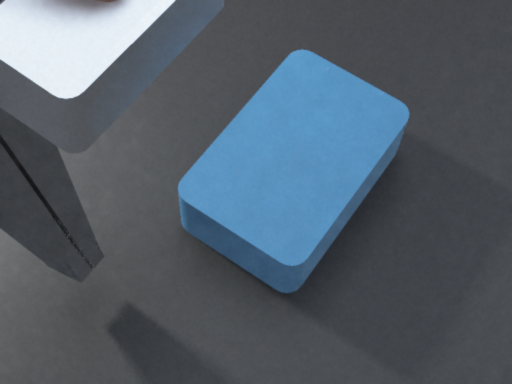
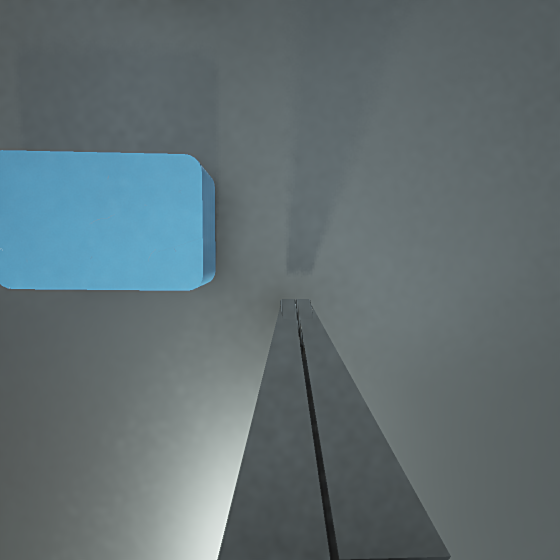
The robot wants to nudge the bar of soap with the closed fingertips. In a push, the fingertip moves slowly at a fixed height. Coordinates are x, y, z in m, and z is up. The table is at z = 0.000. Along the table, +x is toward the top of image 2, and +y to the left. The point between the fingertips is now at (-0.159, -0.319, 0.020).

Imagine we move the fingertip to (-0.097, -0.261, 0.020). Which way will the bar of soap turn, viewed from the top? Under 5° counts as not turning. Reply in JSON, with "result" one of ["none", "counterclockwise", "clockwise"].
{"result": "counterclockwise"}

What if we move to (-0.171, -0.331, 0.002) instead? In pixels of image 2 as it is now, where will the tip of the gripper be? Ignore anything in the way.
(313, 331)

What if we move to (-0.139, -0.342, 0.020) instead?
(342, 273)
